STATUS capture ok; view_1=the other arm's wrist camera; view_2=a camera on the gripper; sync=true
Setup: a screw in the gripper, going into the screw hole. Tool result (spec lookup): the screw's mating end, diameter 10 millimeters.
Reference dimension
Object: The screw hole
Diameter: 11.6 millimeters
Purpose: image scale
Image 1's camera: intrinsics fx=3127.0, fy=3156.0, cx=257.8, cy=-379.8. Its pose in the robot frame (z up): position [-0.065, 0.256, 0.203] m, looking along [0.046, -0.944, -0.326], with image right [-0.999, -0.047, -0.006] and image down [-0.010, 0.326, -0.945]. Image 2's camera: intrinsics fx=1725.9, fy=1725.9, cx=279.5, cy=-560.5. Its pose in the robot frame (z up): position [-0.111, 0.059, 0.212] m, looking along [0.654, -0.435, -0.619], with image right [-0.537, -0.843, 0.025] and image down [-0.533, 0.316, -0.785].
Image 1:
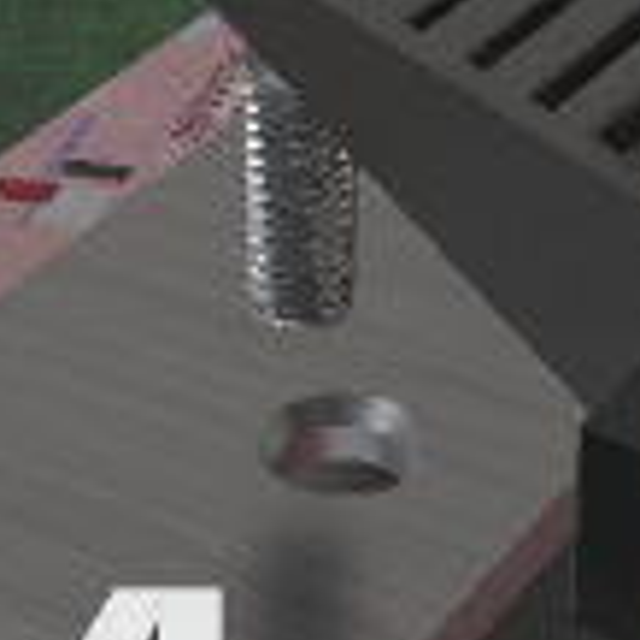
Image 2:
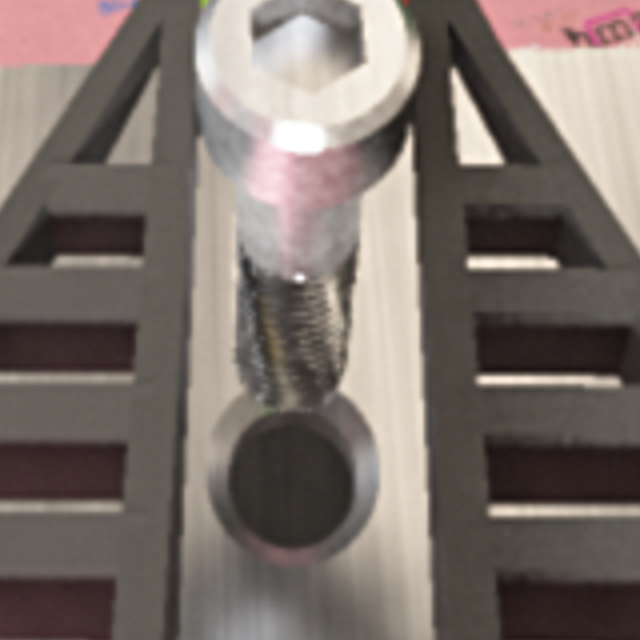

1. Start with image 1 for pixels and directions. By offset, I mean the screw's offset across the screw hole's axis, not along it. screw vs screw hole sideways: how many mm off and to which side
3.6 mm, left
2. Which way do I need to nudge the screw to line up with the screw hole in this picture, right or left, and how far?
Right, 3.6 mm
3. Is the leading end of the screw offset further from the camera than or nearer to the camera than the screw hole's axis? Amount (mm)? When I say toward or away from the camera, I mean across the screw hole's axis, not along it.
further, 1.8 mm
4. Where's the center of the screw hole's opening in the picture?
[343, 443]
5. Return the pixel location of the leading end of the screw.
[302, 303]
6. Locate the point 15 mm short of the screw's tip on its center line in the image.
[301, 148]
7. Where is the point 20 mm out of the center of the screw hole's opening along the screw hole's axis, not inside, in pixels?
[344, 240]
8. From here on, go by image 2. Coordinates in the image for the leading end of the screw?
[290, 354]
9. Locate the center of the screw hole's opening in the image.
[292, 467]
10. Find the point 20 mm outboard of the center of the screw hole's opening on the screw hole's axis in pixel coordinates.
[300, 365]
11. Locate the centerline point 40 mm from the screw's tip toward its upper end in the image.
[304, 99]
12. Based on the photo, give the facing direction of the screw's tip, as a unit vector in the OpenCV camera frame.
[-0.02, 0.78, 0.62]
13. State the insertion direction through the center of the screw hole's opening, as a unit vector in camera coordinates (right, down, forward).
[-0.02, 0.79, 0.62]
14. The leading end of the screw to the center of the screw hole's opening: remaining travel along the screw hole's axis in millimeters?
12.8 mm
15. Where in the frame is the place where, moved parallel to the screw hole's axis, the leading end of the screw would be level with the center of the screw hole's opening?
[286, 419]
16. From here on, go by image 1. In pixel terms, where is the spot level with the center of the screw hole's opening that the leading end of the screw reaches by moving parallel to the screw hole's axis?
[302, 431]
